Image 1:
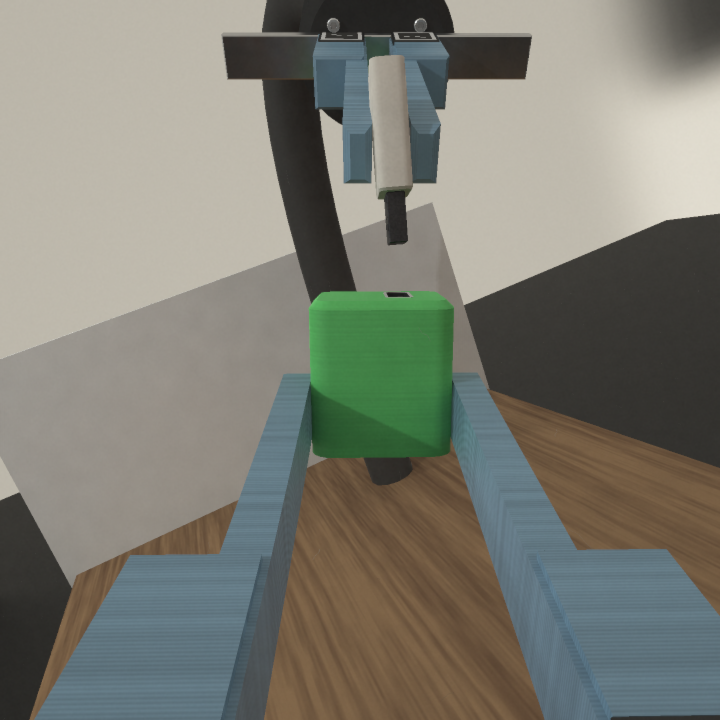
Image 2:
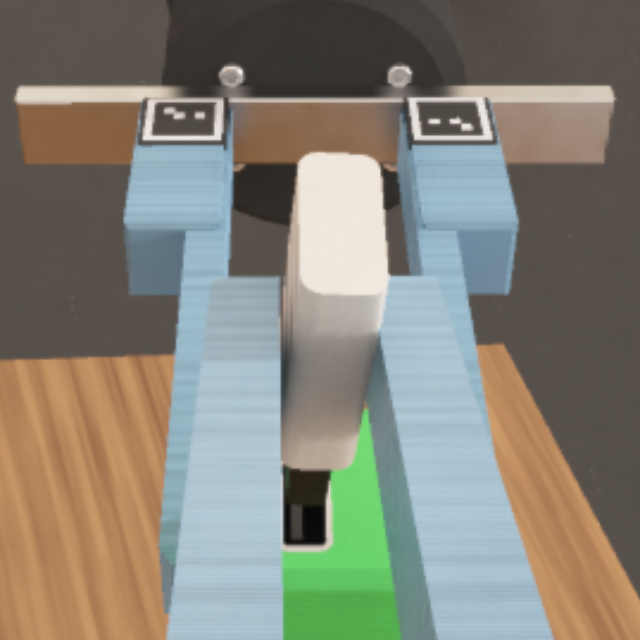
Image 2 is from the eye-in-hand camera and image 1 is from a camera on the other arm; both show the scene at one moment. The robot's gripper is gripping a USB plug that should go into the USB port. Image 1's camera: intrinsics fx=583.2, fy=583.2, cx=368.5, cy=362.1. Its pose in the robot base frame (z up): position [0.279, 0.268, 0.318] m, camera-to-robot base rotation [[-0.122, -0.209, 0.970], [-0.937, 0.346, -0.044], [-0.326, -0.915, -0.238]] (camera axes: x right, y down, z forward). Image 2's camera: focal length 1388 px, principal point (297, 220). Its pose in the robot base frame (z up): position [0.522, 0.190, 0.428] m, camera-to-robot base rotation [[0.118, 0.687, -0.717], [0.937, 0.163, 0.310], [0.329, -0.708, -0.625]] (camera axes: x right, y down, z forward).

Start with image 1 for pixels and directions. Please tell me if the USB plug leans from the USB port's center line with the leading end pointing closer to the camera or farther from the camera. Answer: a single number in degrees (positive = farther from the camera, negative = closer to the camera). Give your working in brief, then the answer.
Leading end at (397, 243)
30 mm back along its center line: (388, 118)
If it were straight, that would be at (398, 116)
The difference has a component of 1.4 px farther from the camera
At about 0.83 px/mm, that's 1.4 / 0.83 = 1.7 mm
Its rear end leans asin(1.7 / 30) = 3° that way, so its leading end points closer to the camera
Final answer: -3
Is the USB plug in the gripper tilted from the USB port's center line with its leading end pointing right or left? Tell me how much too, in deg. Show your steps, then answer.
Leading end at (397, 243)
30 mm back along its center line: (388, 118)
If it were straight, that would be at (398, 116)
The difference has a component of 9.5 px left
At about 4.15 px/mm, that's 9.5 / 4.15 = 2.3 mm
Its rear end leans asin(2.3 / 30) = 4° that way, so its leading end points right
Final answer: right, 4°
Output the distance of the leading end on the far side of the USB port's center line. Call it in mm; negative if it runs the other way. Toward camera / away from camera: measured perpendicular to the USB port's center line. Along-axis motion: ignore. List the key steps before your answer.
Image 1: leading end at (397, 243), USB port at (397, 294)
Image 2: leading end at (305, 461), USB port at (304, 501)
Let g be the gap along the axis, d the offset away from image 1's camera, and s the offset to the right in image 1
s ≈ -0.1 mm
In image 1 it looks 12.7 mm out along the axis: 1.0 g + 0.1 d = 12.7
In image 2 it looks 4.6 mm out along the axis: 0.57 g - 0.82 d + 0.03 s = 4.6
Solving: g = 12.4 mm, d = 3.0 mm
Final answer: 3.0
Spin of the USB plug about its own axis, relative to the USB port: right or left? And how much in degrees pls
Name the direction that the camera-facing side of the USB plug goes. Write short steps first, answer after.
Across its leading end, its midline runs from (388, 244) to (406, 242)
Matched to the USB port, that would run from (388, 244) to (406, 242)
So it's rolled about 0°
Final answer: 0°
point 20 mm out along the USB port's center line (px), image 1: (398, 212)
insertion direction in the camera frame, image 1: [0.00, 0.98, 0.21]
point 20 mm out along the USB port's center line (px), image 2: (305, 399)
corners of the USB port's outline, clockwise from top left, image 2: (282, 459), (323, 459), (326, 546), (283, 546)
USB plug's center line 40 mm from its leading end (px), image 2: (340, 228)
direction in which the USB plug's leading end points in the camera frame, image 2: [-0.08, 0.68, 0.73]
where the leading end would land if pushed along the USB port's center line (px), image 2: (303, 522)
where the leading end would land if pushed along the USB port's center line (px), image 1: (397, 293)
